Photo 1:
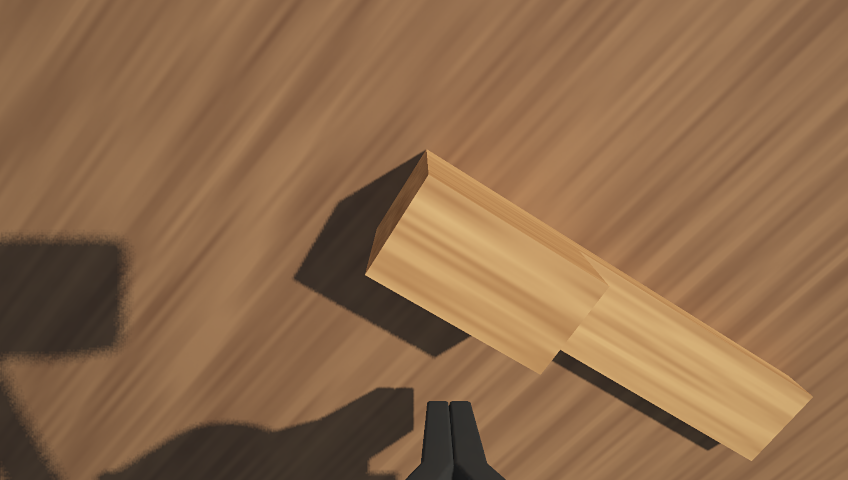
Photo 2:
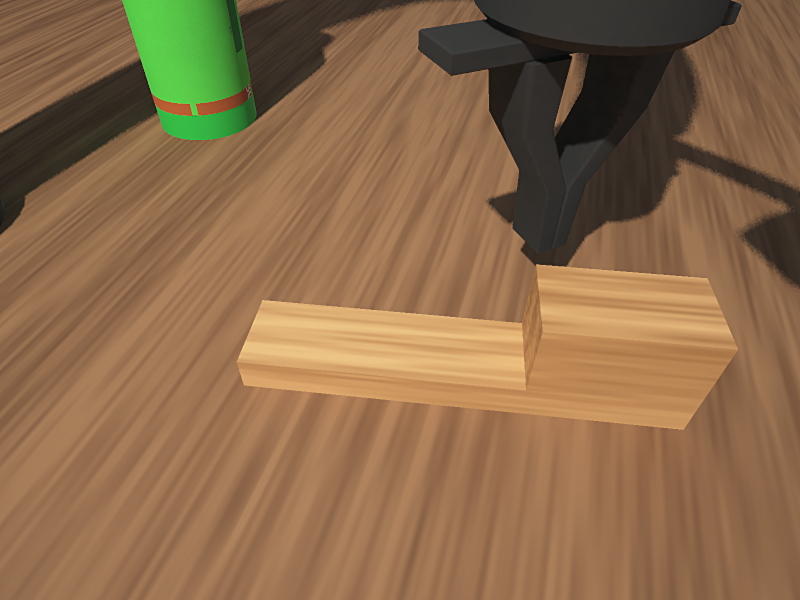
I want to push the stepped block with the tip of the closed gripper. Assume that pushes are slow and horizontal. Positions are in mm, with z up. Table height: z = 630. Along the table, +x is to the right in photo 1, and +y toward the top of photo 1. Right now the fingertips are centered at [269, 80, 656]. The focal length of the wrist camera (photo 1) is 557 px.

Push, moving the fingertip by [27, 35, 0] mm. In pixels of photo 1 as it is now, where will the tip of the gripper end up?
[544, 321]

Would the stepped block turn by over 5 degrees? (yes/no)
no
